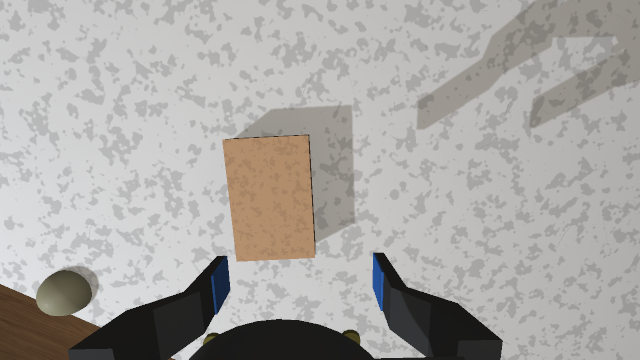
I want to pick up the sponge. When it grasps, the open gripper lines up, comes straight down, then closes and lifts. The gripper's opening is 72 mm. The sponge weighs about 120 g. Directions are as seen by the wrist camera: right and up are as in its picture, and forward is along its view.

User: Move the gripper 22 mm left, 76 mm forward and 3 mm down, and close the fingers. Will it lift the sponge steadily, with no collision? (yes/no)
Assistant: yes
